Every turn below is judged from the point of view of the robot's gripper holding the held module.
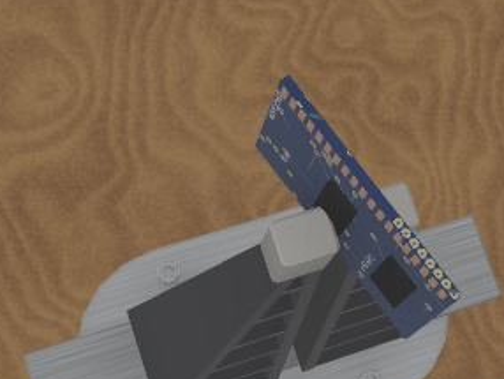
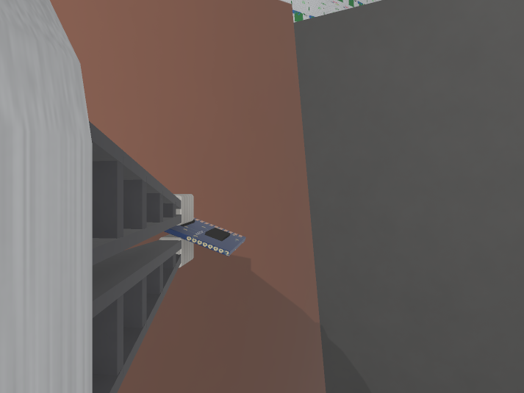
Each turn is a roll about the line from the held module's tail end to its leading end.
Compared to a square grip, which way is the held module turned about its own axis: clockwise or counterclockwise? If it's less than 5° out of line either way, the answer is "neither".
clockwise
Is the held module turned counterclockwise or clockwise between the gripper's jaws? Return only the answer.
clockwise
